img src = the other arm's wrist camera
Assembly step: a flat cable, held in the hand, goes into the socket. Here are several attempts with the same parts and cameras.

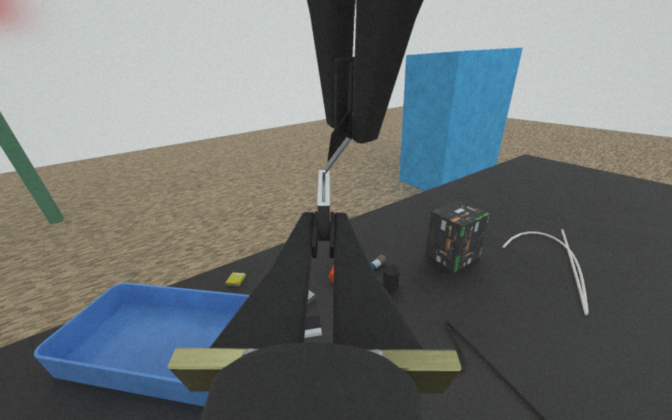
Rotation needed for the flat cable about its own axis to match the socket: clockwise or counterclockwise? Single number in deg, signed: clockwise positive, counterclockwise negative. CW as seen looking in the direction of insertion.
-31.8

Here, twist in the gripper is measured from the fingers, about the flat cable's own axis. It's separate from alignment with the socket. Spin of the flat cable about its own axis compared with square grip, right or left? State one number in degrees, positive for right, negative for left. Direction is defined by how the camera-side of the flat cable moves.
23.3

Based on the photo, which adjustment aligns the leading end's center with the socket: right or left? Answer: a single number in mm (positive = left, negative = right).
8.3

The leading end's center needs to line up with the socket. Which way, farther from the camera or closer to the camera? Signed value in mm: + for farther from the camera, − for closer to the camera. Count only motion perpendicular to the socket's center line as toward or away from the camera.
2.3

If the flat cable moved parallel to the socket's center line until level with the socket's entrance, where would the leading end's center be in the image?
(340, 188)

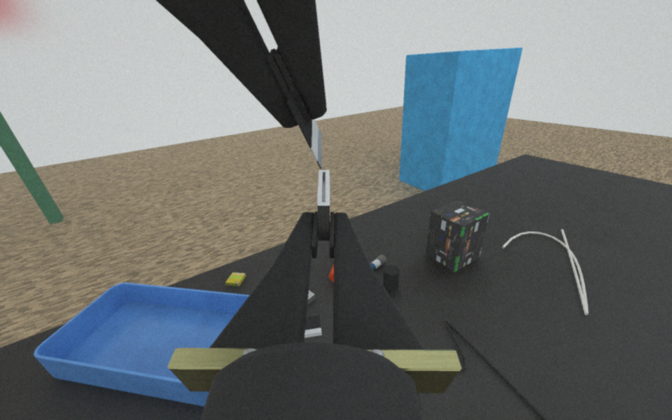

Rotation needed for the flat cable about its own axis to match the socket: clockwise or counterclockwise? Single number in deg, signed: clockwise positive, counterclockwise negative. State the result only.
0.0

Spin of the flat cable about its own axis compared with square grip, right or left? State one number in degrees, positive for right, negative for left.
0.0

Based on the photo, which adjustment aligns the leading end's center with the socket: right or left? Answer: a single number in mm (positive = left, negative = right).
-0.9

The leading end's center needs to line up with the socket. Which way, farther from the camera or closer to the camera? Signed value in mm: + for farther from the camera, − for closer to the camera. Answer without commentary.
6.1

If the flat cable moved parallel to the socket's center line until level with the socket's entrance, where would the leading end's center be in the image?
(322, 192)

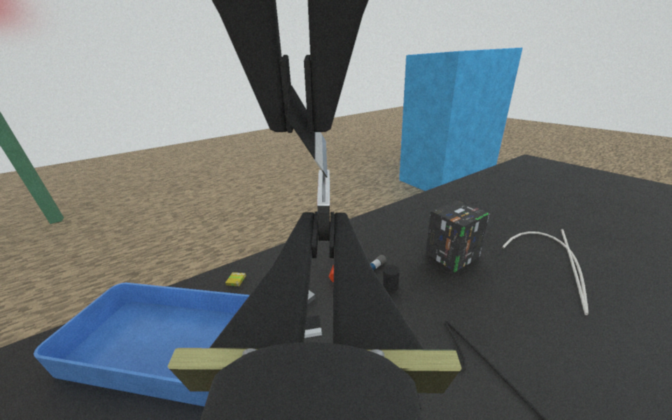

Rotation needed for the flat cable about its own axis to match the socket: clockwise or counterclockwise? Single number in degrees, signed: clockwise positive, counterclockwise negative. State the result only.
0.0

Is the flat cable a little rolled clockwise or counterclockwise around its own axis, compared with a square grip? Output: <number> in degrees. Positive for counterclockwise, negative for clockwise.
2.0

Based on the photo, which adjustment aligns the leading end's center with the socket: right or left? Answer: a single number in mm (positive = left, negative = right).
1.4

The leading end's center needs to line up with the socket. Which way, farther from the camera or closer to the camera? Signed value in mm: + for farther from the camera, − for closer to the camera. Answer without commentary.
7.7

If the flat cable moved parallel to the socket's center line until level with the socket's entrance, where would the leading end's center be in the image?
(326, 194)

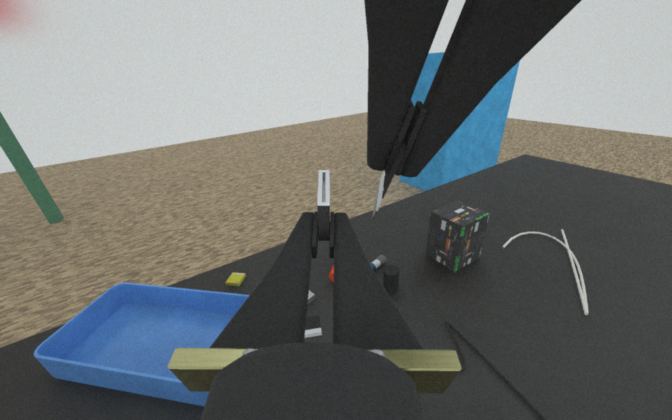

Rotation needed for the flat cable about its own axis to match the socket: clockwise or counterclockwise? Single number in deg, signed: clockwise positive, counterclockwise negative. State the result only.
-13.1

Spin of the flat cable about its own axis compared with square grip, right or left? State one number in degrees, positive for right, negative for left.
-8.9

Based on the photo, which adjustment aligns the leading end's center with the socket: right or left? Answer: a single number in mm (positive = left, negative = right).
23.6

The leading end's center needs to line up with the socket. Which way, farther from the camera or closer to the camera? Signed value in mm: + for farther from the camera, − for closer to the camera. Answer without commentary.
21.4

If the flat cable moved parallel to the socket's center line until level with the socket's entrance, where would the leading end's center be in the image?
(373, 215)

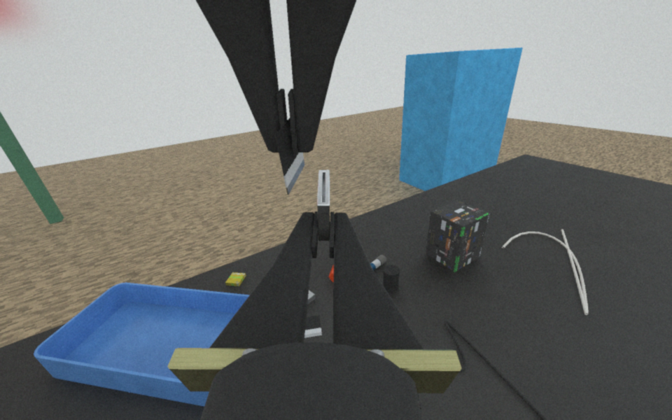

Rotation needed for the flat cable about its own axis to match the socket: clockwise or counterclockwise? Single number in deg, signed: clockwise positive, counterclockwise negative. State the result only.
-12.8

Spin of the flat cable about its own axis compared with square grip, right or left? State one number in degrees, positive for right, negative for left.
-12.7

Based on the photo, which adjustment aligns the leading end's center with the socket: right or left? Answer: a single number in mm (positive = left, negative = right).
-13.0

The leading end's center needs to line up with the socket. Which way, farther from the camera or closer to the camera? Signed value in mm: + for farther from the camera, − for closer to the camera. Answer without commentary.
-1.7

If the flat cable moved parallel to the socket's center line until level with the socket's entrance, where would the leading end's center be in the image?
(297, 185)
